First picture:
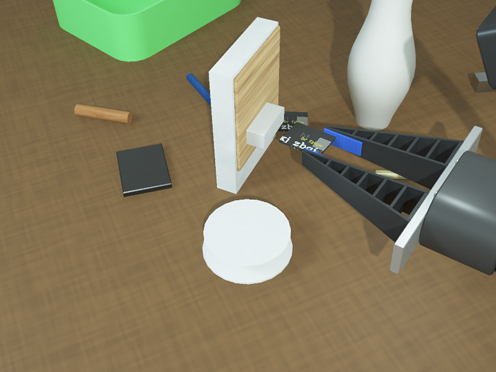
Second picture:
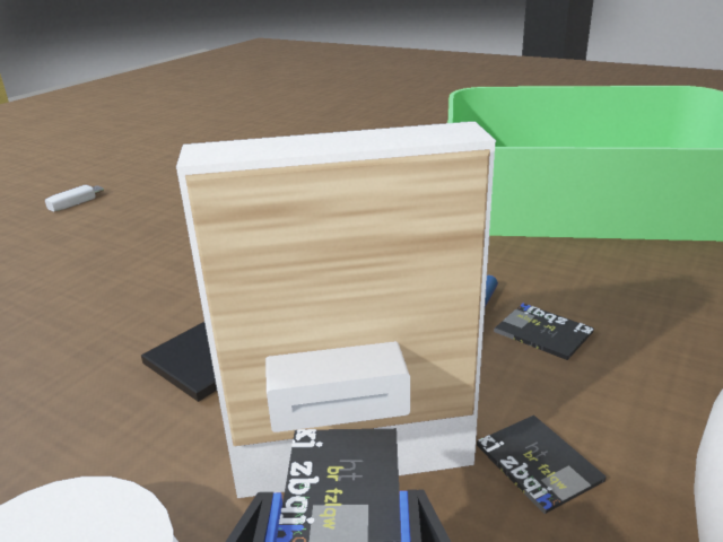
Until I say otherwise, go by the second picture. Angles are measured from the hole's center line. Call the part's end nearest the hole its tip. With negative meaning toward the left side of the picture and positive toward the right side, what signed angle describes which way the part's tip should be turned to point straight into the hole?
-9°
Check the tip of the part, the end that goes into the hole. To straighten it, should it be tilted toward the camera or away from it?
Toward the camera
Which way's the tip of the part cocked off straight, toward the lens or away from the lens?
Away
